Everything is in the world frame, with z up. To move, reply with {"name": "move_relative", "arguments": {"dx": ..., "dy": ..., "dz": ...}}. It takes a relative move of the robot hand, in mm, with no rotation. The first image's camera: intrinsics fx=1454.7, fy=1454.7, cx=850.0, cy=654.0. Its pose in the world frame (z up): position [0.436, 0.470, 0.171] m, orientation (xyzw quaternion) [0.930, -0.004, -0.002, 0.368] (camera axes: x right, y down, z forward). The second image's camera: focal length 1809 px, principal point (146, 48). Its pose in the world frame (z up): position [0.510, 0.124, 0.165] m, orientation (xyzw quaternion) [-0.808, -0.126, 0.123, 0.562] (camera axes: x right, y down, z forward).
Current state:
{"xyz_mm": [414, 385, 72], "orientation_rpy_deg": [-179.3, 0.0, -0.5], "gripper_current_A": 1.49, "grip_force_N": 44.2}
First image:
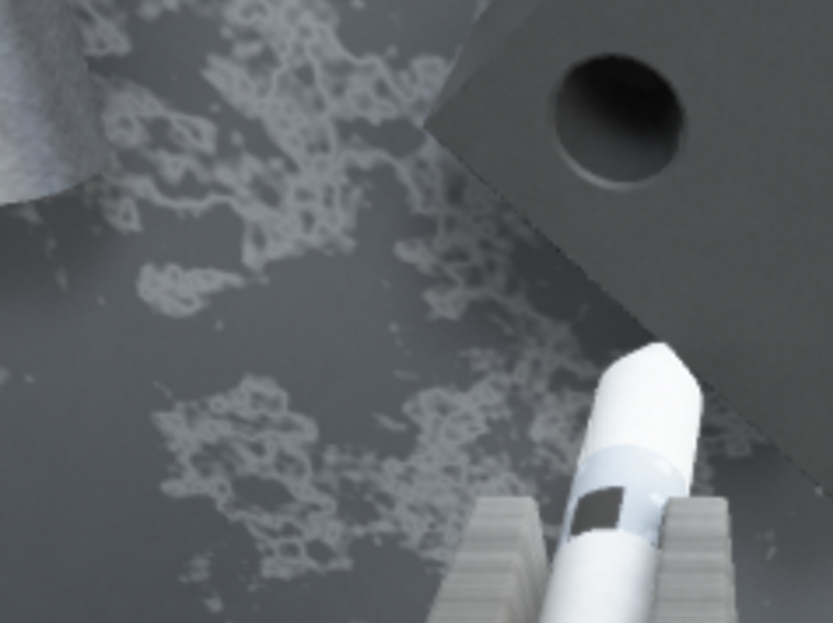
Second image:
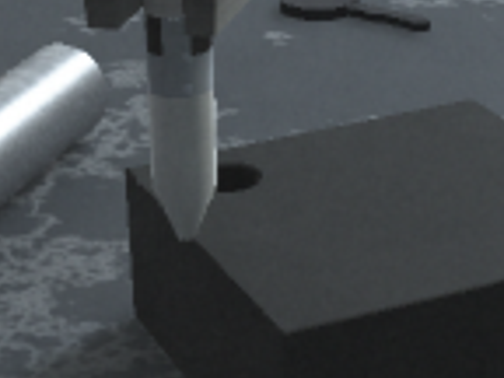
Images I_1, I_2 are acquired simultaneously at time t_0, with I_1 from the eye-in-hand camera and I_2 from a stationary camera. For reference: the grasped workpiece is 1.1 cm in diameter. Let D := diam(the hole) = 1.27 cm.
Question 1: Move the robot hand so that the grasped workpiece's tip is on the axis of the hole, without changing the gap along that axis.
{"name": "move_relative", "arguments": {"dx": -2, "dy": 26, "dz": 0}}
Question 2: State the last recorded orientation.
[-179.3, 0.0, -0.5]
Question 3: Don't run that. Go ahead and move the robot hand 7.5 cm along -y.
{"name": "move_relative", "arguments": {"dx": 0, "dy": -75, "dz": 0}}
